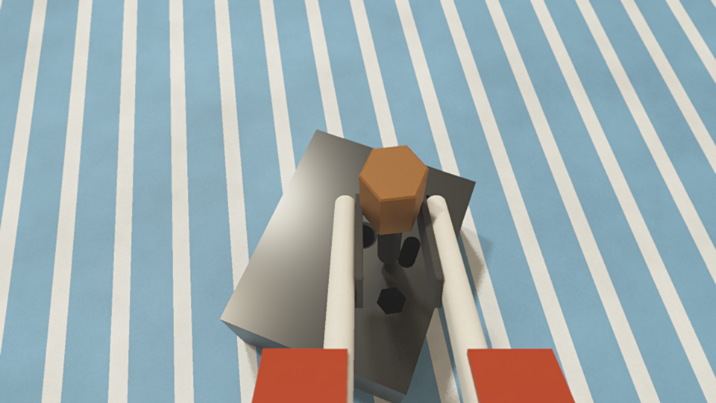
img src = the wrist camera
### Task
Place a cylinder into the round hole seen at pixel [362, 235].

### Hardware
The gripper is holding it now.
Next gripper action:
Shift the cylinder 9.9 mm to the left and 9.2 mm away from the viewer. Then slide it straight in.
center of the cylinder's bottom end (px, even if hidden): [388, 254]
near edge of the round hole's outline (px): [361, 246]
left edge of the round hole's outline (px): [350, 234]
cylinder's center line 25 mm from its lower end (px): [390, 226]
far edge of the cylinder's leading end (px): [389, 246]
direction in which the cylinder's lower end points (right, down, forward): [0.03, 0.44, 0.90]

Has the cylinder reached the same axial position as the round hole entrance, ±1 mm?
no
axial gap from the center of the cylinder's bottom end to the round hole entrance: 6.5 mm
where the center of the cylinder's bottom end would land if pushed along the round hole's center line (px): [387, 260]
